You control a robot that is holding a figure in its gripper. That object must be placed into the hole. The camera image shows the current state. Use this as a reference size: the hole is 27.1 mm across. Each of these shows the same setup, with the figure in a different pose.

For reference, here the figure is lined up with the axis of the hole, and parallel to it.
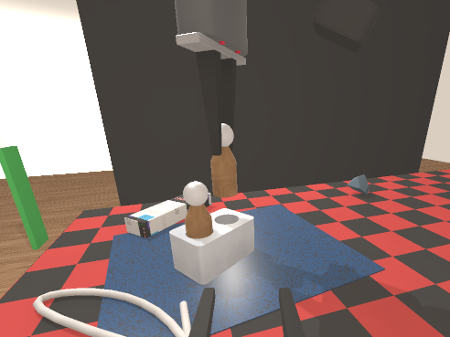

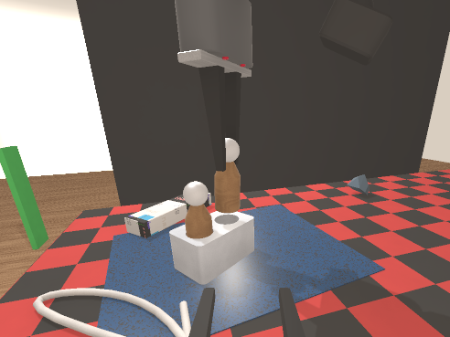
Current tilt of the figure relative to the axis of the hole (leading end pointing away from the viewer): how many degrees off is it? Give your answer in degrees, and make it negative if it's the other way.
2

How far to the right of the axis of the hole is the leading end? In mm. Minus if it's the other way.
1.4

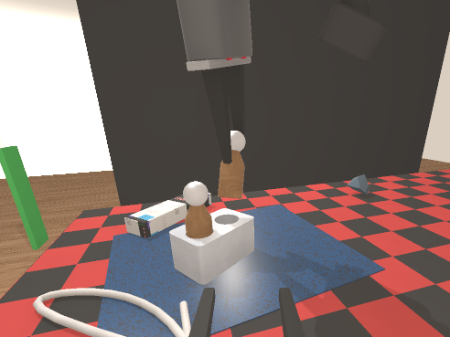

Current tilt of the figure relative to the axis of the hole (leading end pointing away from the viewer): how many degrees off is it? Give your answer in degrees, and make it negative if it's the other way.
-19

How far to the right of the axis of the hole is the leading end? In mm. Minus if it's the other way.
4.6

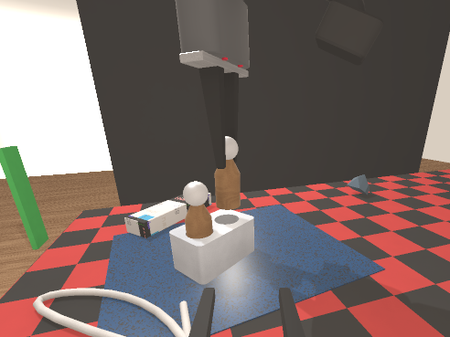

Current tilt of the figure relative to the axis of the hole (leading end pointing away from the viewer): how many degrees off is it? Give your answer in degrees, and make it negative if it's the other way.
1

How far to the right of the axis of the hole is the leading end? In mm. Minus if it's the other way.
2.5
